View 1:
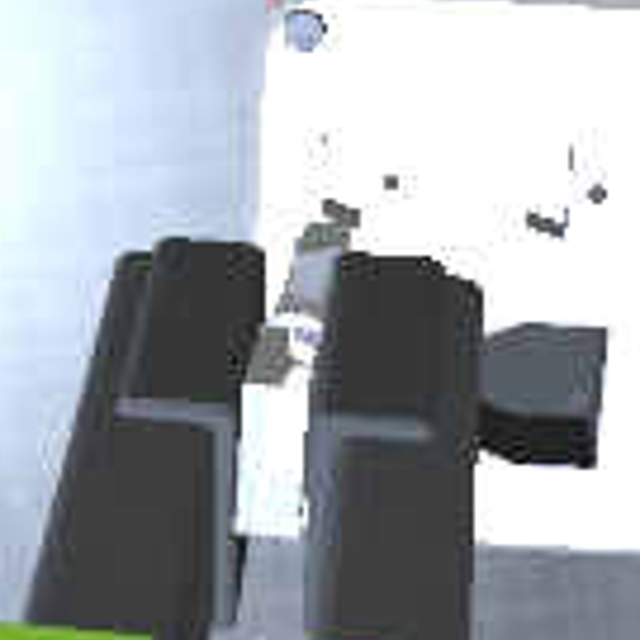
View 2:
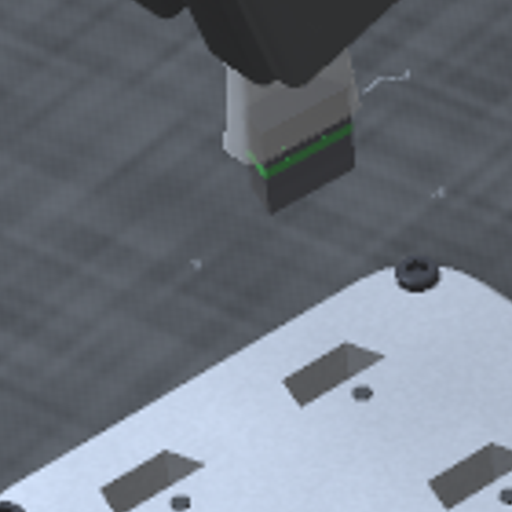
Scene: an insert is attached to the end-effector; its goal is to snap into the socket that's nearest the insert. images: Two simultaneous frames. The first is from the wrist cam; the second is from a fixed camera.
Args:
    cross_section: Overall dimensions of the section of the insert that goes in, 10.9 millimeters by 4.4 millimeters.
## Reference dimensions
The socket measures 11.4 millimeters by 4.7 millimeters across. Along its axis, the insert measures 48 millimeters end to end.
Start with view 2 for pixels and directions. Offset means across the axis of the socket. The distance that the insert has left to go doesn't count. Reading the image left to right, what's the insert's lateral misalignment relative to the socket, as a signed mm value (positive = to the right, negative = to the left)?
-1.3 mm

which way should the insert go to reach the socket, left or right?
right

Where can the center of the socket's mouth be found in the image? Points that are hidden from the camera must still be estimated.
(328, 371)

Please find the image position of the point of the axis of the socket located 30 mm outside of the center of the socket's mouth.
(307, 134)

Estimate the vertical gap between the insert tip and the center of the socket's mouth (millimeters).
24.8

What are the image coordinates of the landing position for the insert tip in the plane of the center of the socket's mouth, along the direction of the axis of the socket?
(316, 378)

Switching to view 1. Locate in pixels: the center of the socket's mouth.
(342, 178)

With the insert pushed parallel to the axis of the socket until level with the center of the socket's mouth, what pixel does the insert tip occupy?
(341, 192)

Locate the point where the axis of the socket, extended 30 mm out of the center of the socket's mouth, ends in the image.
(324, 268)

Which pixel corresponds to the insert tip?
(326, 266)

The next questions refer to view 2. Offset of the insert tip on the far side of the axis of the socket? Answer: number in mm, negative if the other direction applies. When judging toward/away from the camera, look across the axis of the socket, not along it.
-0.9

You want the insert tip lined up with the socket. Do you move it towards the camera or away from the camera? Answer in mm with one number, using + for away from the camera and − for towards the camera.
0.9

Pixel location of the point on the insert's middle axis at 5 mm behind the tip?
(294, 142)

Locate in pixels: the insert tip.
(298, 183)
